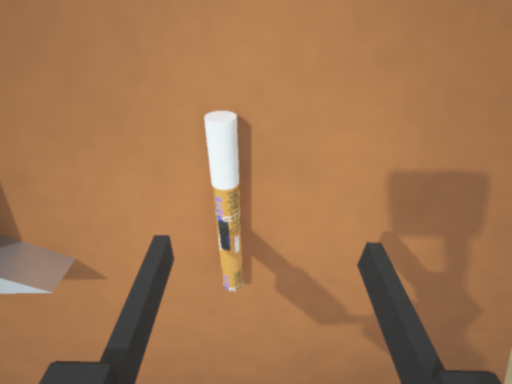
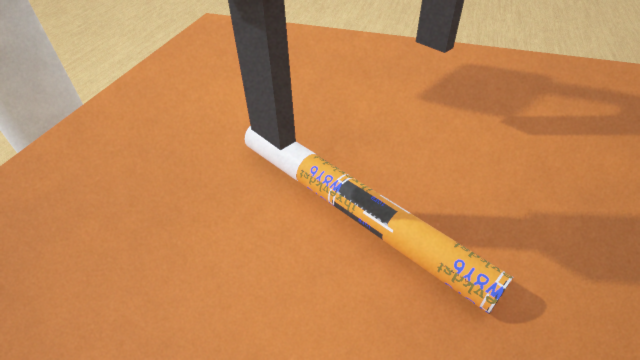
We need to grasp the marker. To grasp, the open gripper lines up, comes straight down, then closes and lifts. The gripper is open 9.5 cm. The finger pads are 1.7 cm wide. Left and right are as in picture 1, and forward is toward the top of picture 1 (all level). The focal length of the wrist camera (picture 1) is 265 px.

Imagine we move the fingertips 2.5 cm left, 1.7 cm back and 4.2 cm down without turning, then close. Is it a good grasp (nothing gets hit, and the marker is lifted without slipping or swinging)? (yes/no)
yes

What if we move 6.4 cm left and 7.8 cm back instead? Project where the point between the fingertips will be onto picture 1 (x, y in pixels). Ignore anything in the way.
(170, 327)

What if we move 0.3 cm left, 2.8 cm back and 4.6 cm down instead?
(260, 227)

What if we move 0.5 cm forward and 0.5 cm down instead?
(267, 235)

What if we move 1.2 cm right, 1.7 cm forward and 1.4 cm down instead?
(290, 207)

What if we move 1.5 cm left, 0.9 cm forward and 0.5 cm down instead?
(237, 230)

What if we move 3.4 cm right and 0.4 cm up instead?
(338, 256)

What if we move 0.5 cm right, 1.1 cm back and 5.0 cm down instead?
(271, 204)
